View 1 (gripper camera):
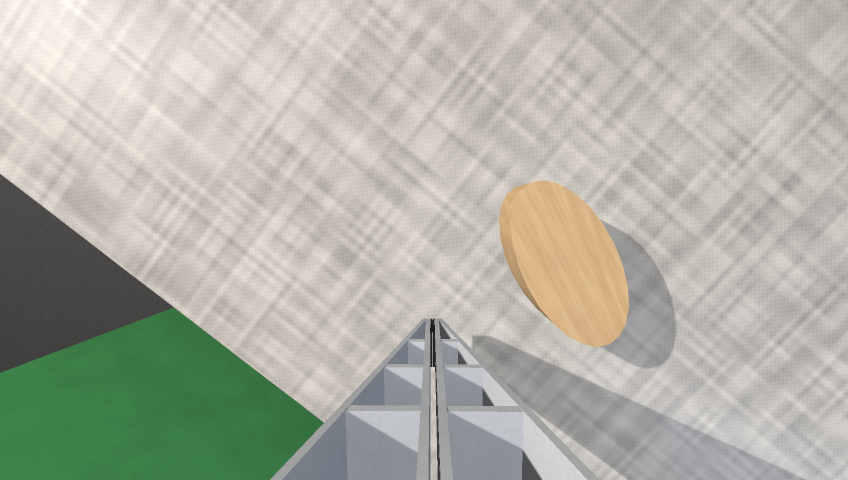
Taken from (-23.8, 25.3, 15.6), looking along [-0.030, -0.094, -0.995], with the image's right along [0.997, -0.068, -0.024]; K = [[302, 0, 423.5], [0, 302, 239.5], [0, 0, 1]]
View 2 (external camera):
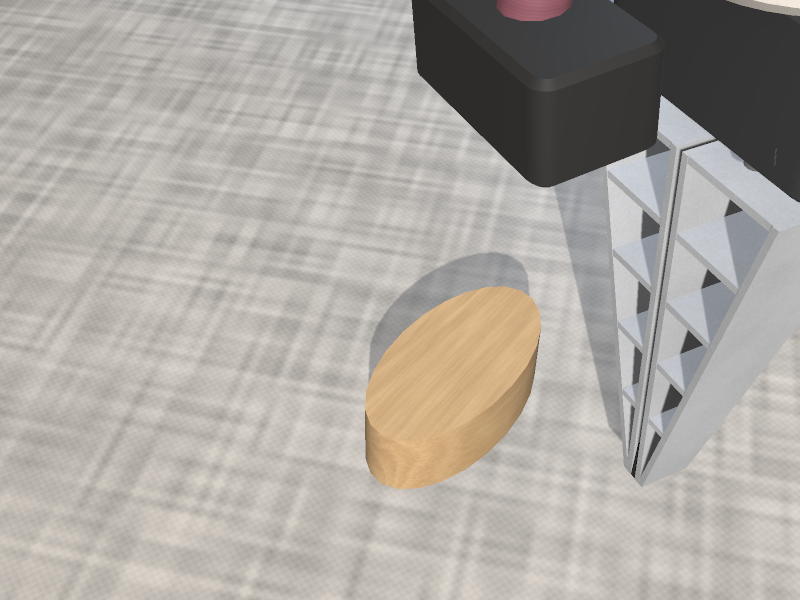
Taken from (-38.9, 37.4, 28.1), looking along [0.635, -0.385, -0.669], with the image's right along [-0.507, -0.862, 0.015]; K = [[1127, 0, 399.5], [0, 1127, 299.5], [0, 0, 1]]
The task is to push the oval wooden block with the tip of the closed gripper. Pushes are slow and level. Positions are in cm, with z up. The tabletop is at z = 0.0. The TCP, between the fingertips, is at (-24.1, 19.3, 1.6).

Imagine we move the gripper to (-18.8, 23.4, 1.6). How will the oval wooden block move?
It slides, and turns clockwise by about 30° (seen from above).

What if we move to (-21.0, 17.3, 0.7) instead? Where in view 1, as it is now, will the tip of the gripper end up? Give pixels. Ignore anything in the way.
(495, 362)

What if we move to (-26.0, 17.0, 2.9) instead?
(394, 398)
